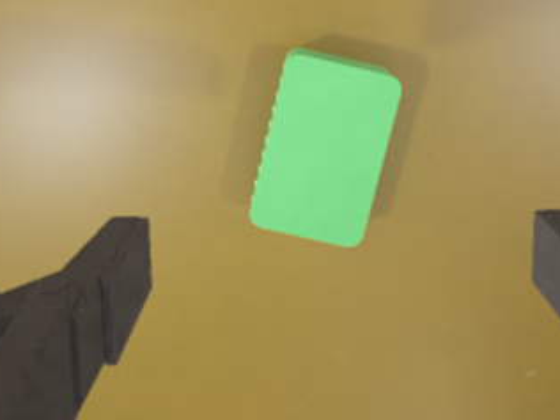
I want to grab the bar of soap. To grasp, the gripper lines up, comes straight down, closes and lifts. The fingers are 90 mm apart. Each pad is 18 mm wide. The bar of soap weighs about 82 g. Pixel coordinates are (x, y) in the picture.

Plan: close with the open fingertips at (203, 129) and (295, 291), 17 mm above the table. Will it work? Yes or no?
No
